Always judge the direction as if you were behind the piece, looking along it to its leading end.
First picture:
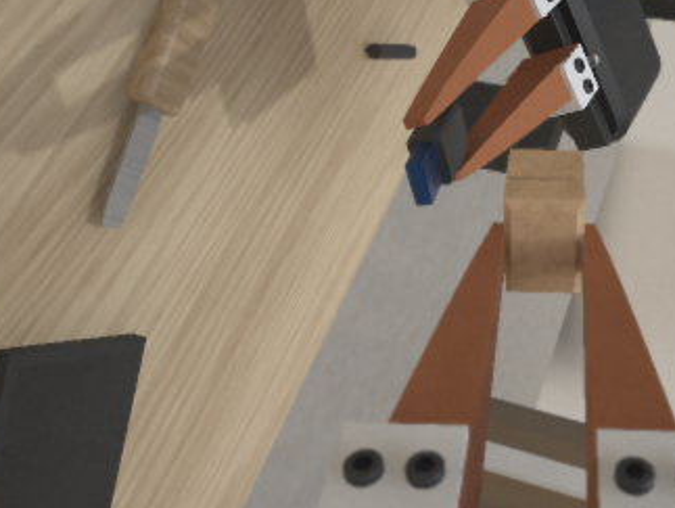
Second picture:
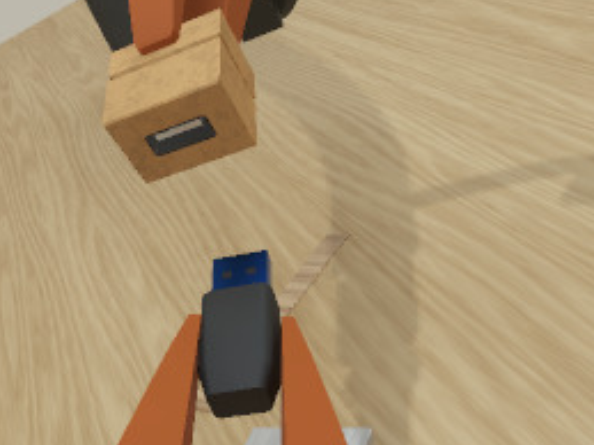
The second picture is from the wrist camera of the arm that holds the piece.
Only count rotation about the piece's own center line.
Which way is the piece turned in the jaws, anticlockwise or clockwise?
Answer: anticlockwise
